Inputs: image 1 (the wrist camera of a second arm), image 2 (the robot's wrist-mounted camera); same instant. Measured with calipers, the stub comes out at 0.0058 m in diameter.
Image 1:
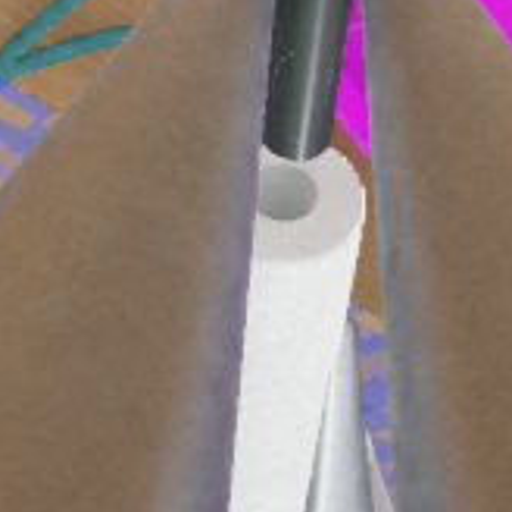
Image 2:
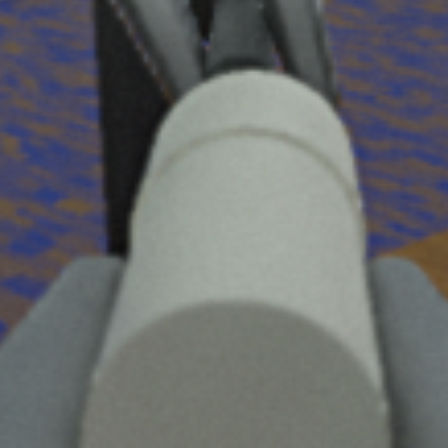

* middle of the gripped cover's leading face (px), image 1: (282, 191)
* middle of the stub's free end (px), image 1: (294, 143)
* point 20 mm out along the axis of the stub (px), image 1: (271, 308)
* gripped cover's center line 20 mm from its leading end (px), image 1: (260, 346)
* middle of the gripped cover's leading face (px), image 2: (252, 168)
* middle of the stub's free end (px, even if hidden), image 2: (239, 94)
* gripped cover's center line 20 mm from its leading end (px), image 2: (247, 254)
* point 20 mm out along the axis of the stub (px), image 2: (237, 164)
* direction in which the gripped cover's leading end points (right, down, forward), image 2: [0.06, -0.18, 0.98]
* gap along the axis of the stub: 0.94 cm
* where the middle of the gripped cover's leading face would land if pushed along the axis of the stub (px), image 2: (252, 135)
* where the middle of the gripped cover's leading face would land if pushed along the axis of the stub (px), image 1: (293, 110)
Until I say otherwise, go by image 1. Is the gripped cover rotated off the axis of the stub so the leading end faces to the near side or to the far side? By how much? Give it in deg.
far side, 1°
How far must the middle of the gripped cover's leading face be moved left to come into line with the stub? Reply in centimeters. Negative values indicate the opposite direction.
-0.04
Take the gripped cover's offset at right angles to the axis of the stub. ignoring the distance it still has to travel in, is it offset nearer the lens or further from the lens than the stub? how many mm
further from the lens, 3.4 mm
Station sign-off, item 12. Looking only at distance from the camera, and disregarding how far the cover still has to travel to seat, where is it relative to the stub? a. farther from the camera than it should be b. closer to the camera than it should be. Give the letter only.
a
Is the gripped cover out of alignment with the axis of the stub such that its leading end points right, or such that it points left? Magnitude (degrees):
0°
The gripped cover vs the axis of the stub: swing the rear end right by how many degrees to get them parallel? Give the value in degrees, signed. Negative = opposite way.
0
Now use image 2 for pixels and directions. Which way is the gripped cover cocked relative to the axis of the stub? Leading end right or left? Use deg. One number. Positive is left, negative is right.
-1
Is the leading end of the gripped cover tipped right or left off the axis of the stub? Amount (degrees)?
right, 1°
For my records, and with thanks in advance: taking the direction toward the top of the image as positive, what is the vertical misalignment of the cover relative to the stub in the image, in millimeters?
-3.3 mm
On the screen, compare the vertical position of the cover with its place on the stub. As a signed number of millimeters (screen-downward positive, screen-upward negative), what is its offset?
+3.3 mm
